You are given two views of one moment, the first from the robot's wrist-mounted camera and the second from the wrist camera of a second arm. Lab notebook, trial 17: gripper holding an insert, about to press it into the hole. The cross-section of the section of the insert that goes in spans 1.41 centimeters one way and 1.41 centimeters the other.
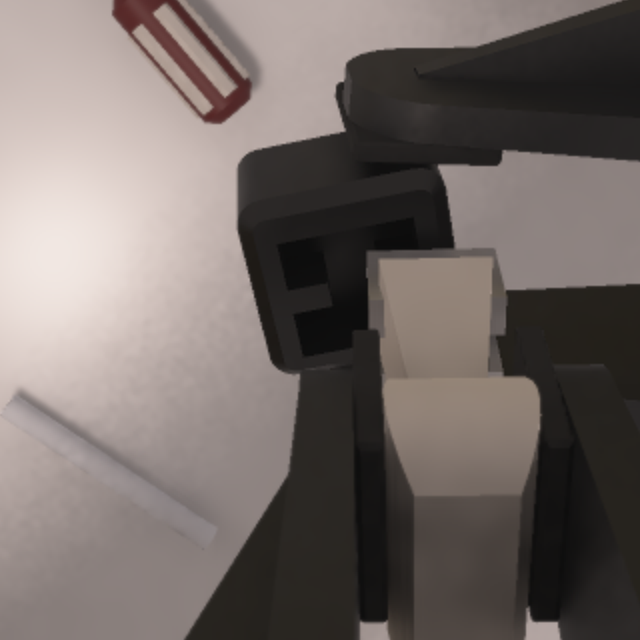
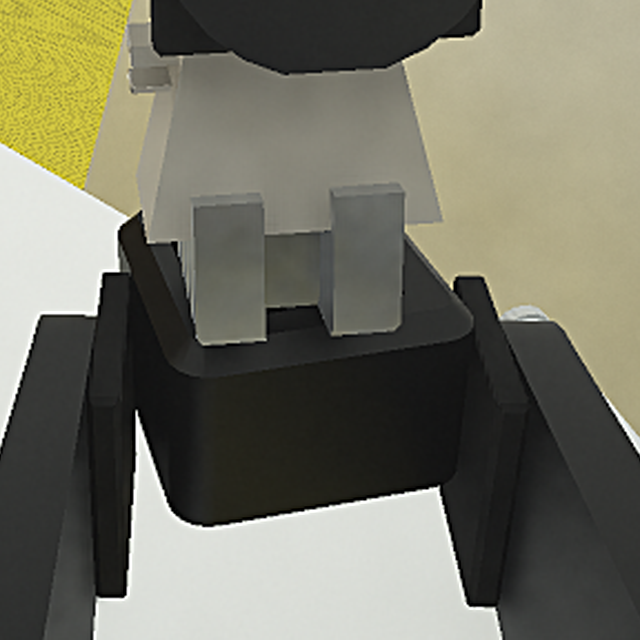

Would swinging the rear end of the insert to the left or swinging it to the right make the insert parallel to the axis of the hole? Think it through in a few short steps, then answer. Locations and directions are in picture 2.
Leading end at (281, 292)
10 mm back along its center line: (280, 168)
If it were straight, that would be at (285, 173)
The difference has a component of 5.0 px to the left
At about 14.19 px/mm, that's 5.0 / 14.19 = 0.4 mm
Its rear end leans asin(0.4 / 10) = 2° that way, so its leading end points to the right
Answer: Right
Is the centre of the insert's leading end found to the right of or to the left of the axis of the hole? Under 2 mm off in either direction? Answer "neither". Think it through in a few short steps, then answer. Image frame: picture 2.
Leading end at (281, 292), hole at (275, 254)
Gap along the axis ≈ 1.9 mm
Pushed straight in, it lands at (280, 312)
Its miss has a component of 7.0 px to the right
Scale that way ≈ 12.93 px/mm
Offset = 7.0 / 12.93 = 0.5 mm
Answer: neither
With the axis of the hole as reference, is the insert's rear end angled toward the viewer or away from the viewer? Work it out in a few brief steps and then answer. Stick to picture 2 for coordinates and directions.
Leading end at (281, 292)
10 mm back along its center line: (280, 168)
If it were straight, that would be at (285, 173)
The difference has a component of 5.6 px away from the viewer
At about 6.59 px/mm, that's 5.6 / 6.59 = 0.8 mm
Its rear end leans asin(0.8 / 10) = 5° that way, so its leading end points toward the viewer
Answer: Away
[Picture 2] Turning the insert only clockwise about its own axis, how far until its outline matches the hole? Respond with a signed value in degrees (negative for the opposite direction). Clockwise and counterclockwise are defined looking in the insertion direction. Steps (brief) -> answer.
Across its leading end, its midline runs from (191, 298) to (370, 285)
Matched to the hole, that would run from (194, 304) to (366, 279)
So it's rolled about 8° clockwise
Answer: -8
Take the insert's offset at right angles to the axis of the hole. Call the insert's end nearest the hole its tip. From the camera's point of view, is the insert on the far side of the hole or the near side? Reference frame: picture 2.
The near side
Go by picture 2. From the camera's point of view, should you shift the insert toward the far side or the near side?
The far side
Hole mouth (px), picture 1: (356, 289)
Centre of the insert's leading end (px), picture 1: (429, 300)
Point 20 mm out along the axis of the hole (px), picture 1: (377, 392)
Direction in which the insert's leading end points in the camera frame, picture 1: [0.04, -0.47, 0.88]
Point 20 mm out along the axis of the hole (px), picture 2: (282, 24)
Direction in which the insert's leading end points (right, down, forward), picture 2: [0.05, 0.93, 0.36]
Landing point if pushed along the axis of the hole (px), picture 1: (427, 292)
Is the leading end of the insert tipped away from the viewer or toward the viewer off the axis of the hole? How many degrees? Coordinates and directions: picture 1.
0°
